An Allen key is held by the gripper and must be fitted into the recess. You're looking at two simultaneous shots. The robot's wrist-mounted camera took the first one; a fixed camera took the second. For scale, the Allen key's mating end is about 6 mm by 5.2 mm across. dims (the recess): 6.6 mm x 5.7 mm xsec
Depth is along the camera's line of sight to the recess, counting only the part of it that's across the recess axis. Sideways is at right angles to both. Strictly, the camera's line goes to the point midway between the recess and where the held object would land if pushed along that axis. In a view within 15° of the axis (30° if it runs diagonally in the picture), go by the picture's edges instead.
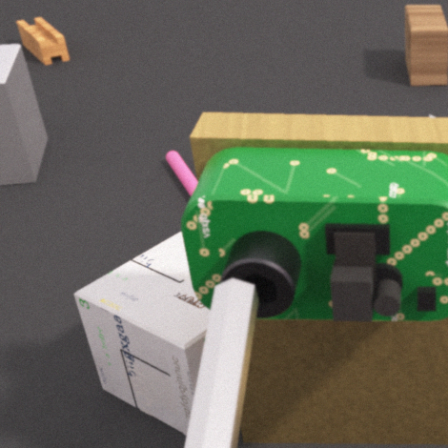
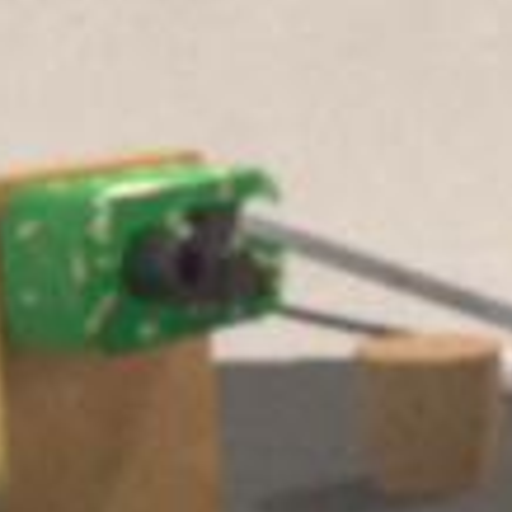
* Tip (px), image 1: [237, 290]
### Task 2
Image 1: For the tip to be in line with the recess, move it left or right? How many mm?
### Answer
2.6 mm right
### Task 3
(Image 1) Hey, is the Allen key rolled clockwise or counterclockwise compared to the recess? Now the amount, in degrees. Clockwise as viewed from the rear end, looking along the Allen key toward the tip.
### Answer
2° counterclockwise
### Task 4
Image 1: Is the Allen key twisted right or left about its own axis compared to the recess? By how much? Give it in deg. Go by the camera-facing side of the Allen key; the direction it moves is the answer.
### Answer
2° left
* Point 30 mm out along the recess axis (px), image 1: [215, 434]
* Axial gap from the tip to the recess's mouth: 11.0 mm
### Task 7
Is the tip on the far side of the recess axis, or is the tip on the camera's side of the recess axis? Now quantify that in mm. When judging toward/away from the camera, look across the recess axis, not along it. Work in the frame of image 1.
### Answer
7.5 mm to the camera's side
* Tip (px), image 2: [248, 215]
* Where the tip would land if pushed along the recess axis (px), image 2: [187, 212]
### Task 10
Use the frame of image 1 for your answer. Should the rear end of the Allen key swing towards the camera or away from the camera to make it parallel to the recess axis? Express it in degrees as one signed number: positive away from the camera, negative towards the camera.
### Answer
-13
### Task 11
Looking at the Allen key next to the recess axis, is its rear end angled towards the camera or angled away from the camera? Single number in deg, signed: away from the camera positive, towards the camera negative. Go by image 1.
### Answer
+13
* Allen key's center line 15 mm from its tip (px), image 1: [221, 383]
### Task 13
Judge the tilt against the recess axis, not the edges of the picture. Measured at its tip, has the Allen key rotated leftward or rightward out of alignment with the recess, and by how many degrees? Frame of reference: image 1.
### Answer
Leftward, 6°
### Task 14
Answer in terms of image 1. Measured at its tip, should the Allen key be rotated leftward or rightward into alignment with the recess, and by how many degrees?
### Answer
Rightward, 6°
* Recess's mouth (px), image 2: [190, 267]
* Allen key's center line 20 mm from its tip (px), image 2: [363, 256]
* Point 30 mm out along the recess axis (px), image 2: [359, 279]
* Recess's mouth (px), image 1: [257, 290]
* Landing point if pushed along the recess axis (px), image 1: [251, 246]
